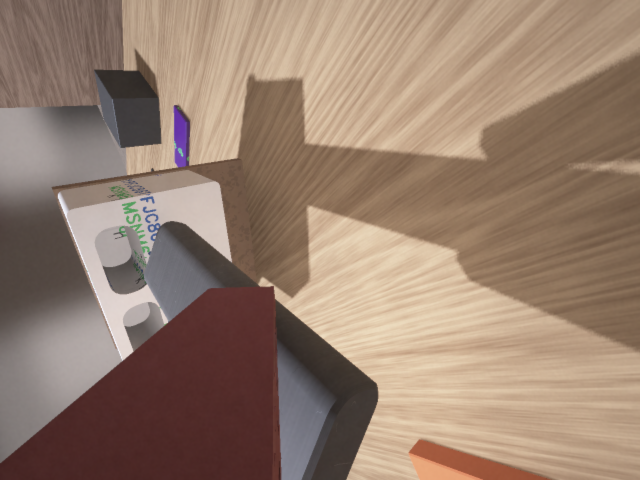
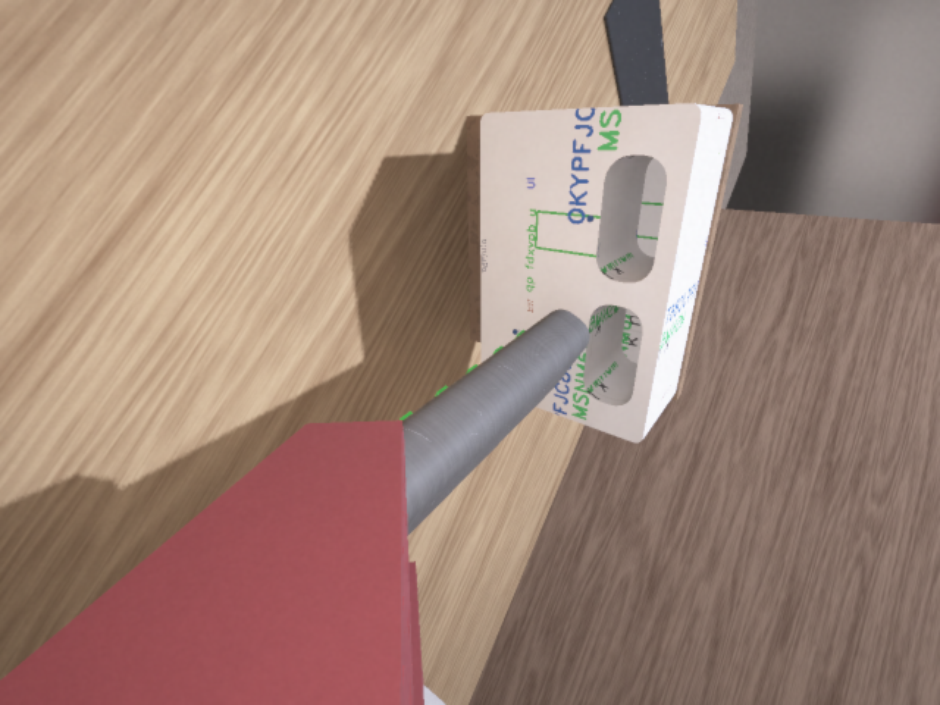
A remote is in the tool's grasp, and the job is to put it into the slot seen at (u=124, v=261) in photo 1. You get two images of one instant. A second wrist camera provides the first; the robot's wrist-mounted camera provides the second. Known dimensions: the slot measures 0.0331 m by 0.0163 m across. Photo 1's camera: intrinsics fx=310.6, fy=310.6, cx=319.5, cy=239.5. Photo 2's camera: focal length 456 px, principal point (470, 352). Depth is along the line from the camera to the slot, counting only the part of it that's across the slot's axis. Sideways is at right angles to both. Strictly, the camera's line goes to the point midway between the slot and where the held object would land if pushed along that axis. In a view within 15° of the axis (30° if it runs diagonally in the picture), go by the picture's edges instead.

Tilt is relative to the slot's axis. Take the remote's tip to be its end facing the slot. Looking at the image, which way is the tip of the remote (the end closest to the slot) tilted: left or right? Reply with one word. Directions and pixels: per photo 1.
right
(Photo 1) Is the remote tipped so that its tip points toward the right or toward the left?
Its tip points toward the right.
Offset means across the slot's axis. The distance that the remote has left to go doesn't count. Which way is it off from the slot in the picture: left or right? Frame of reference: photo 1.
Right
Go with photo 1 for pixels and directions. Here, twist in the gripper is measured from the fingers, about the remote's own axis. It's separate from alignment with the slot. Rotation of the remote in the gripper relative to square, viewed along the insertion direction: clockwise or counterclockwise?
Clockwise
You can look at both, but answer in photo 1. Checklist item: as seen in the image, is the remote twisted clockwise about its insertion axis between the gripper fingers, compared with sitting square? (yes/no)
Yes
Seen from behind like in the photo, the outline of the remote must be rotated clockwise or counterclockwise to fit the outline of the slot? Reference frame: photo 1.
counterclockwise
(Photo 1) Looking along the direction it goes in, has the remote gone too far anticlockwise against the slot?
No
